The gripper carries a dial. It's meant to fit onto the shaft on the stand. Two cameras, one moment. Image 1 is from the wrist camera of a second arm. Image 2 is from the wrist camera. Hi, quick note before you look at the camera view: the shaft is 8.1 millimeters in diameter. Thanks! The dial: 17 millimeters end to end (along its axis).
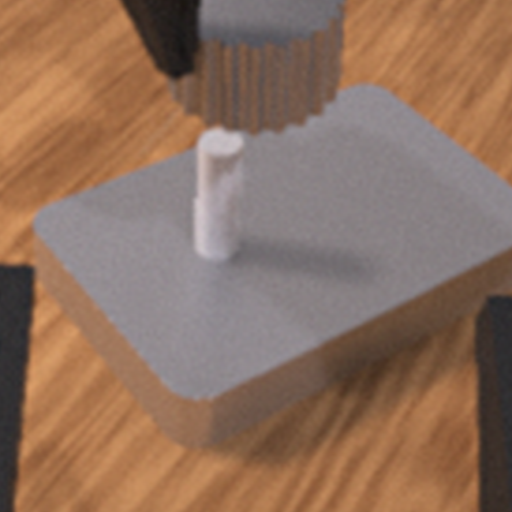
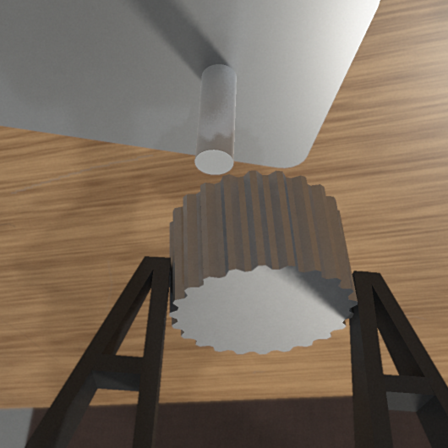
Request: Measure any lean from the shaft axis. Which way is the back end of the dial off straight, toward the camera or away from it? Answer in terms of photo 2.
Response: Toward the camera, by 1.5°.
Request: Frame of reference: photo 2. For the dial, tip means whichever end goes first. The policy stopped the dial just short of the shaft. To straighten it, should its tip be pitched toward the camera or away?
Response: Its tip should be pitched toward the camera.
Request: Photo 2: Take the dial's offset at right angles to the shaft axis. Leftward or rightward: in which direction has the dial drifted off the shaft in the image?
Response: Rightward
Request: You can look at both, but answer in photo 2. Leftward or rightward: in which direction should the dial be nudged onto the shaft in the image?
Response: Leftward
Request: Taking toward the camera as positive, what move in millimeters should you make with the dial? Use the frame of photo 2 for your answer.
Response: -14.1 mm
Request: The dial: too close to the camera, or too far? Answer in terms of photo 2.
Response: Too close
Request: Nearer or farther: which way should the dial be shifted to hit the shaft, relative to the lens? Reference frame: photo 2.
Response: Farther
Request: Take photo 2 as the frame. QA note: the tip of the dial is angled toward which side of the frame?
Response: Left
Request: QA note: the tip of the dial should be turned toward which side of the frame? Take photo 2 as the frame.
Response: Right
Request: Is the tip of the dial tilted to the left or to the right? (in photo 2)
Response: The tip is tilted to the left.
